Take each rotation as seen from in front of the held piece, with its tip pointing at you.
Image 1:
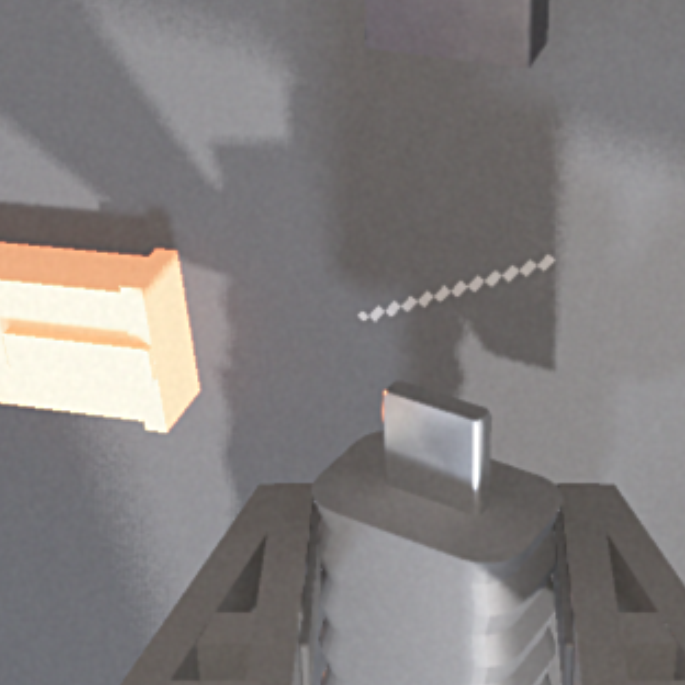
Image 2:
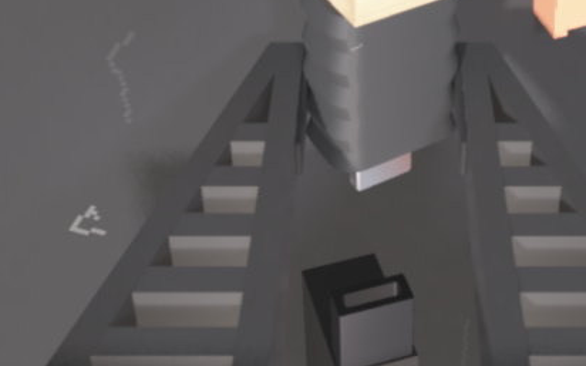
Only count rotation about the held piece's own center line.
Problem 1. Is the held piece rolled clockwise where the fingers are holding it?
yes
